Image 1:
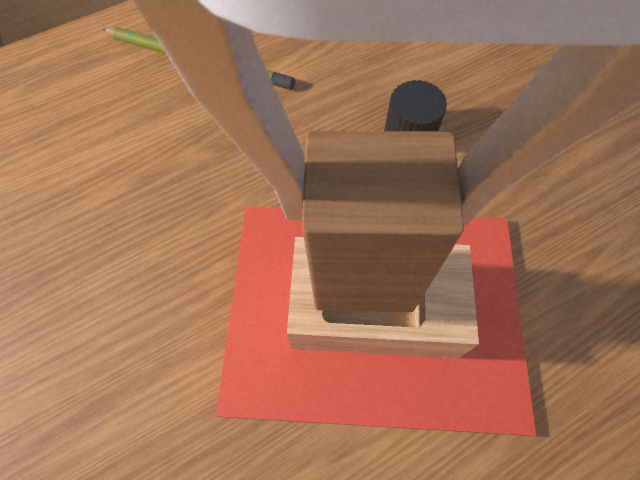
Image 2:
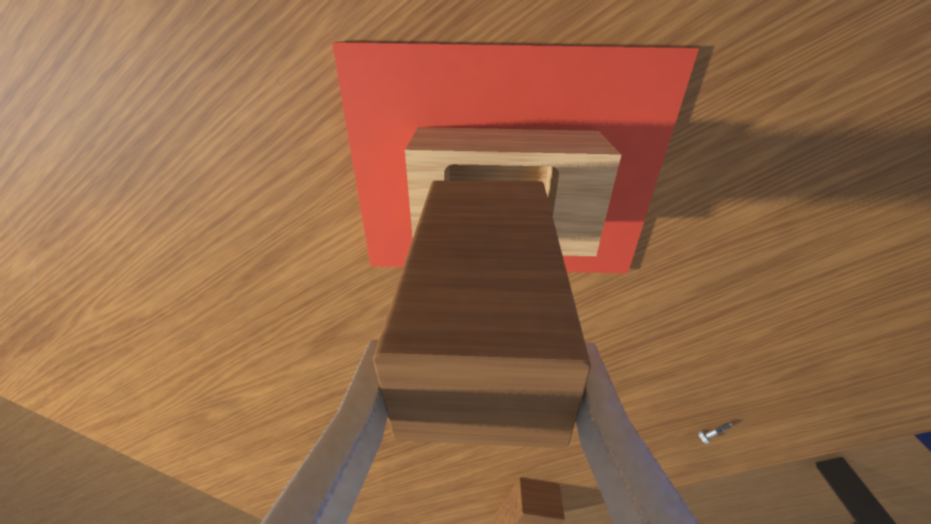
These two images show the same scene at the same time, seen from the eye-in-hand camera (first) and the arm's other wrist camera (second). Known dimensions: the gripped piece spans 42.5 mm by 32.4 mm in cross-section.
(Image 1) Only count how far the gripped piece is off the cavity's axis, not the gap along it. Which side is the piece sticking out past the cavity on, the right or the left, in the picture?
left
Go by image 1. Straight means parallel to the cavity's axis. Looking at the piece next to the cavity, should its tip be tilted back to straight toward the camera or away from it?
Its tip should be tilted back toward the camera.
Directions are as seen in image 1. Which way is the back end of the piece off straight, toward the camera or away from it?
Toward the camera, by 2°.
